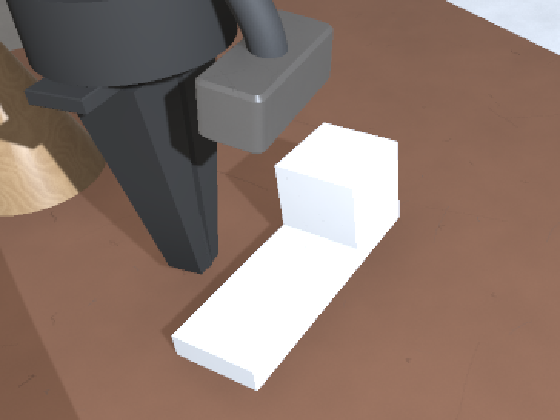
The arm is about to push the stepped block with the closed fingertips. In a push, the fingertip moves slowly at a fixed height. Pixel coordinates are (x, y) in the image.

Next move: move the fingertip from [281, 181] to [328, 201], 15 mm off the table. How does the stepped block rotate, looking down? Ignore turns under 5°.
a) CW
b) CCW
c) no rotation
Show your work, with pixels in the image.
In the image, it goes mostly right.
The center of mass is at [320, 224]. Projected to the push's height, it's at [320, 229].
The push's line passes above the center of mass.
Pushing right, above the center of mass, turns it clockwise.
Answer: a
